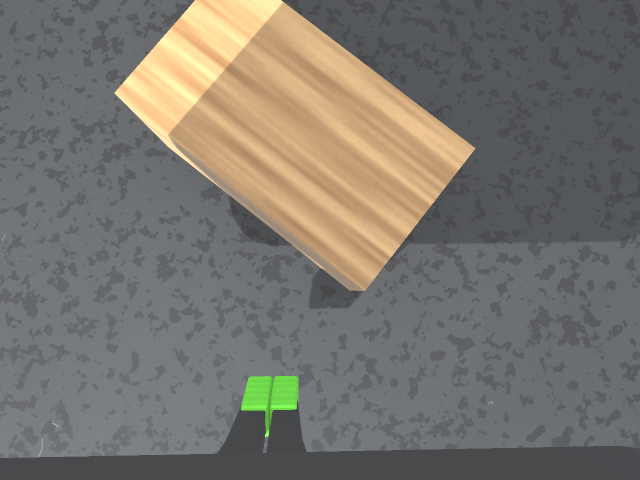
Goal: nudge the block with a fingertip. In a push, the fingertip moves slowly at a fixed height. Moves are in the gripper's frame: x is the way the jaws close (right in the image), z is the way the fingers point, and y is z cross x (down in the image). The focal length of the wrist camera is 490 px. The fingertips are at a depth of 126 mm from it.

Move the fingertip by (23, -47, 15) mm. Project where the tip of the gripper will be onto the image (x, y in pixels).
(359, 198)

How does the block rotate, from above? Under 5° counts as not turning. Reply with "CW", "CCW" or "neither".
CCW

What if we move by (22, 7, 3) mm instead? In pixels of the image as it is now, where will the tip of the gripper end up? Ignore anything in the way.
(357, 405)
